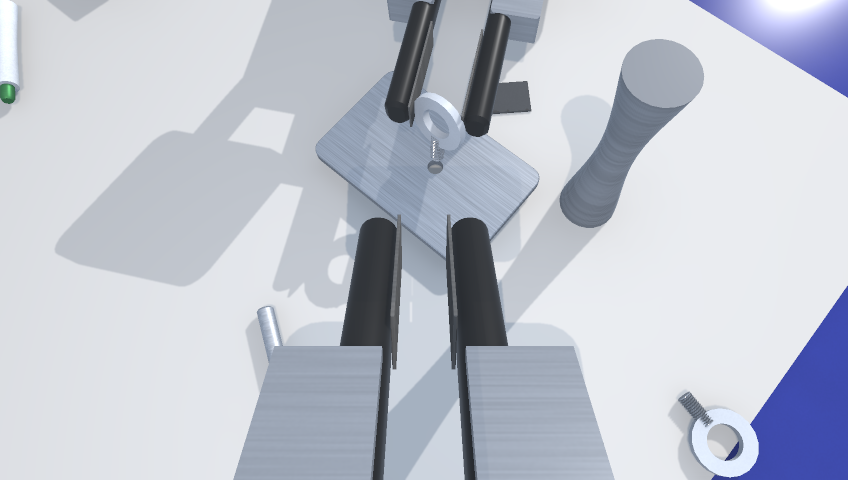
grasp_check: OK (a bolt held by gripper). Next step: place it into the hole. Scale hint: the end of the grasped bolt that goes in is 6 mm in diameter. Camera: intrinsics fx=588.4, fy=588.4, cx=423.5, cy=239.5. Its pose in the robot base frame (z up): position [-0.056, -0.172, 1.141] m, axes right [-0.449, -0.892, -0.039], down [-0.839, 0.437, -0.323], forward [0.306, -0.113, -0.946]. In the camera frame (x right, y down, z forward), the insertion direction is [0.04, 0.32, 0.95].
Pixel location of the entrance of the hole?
(435, 166)
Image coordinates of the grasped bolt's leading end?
(437, 156)
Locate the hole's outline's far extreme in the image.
(435, 159)
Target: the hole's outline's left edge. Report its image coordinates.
(427, 167)
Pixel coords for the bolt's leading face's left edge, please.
(430, 156)
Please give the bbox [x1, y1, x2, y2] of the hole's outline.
[427, 159, 443, 174]
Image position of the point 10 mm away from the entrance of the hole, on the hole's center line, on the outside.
(434, 156)
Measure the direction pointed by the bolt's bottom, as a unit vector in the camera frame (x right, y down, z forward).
[-0.01, 0.52, 0.86]
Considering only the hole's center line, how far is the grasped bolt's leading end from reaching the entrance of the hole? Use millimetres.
11.6 mm
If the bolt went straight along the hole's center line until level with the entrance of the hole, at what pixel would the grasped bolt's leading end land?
(437, 168)
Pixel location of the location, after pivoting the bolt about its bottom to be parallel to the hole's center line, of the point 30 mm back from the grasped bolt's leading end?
(435, 120)
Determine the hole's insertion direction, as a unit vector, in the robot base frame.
[0.00, 0.00, -1.00]
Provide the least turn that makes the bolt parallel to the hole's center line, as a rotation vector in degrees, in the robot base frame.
[-8, -10, 0]
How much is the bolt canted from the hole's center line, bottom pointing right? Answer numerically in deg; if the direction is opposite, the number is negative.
-3
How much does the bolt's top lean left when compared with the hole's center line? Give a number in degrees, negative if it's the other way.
-3
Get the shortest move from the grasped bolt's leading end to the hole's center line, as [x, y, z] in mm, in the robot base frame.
[1.1, 0.6, 0.0]
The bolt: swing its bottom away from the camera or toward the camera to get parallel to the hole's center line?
Away
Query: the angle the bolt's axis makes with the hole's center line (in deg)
13 deg
